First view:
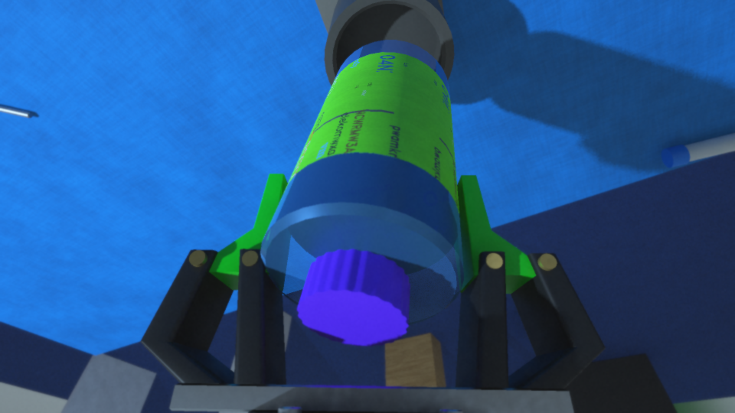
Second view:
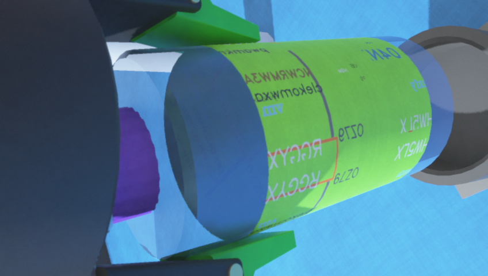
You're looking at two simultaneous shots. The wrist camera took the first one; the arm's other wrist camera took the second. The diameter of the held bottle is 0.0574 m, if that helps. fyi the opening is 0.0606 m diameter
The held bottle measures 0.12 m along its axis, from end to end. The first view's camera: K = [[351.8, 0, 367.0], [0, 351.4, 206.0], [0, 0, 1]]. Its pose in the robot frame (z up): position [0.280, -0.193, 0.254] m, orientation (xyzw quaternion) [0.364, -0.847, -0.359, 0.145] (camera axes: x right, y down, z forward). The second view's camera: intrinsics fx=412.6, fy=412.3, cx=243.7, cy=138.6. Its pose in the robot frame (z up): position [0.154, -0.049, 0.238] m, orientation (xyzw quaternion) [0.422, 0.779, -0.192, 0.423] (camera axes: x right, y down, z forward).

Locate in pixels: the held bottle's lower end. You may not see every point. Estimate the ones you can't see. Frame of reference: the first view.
(390,98)
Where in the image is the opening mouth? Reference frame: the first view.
(388,63)
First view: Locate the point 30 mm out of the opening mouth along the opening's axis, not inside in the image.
(390,88)
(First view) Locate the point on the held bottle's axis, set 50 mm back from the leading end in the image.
(380,158)
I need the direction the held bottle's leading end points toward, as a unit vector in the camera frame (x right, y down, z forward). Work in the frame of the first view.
[0.13, -0.69, 0.71]
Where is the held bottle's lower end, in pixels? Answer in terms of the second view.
(387,107)
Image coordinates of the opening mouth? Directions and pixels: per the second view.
(436,106)
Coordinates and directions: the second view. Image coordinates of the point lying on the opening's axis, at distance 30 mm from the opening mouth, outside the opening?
(397,107)
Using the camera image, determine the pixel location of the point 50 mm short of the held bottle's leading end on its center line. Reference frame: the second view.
(298,126)
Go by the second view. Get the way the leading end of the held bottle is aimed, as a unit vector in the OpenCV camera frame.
[0.81, -0.17, 0.56]
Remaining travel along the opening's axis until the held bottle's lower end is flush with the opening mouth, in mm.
38.5 mm
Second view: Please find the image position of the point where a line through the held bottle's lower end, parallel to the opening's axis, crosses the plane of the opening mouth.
(438,106)
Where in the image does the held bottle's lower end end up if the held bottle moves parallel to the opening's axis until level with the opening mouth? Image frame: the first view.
(388,65)
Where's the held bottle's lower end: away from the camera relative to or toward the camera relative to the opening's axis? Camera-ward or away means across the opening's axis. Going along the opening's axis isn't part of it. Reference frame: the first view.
away
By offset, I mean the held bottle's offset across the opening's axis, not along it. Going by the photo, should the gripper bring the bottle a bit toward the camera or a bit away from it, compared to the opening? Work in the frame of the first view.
A bit toward the camera, 1.1 mm.
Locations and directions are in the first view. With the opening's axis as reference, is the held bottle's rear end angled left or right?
left
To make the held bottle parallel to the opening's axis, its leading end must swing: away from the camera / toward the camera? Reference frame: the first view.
toward
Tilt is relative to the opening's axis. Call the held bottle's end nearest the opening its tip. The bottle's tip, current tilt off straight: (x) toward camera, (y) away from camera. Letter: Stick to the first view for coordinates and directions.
y
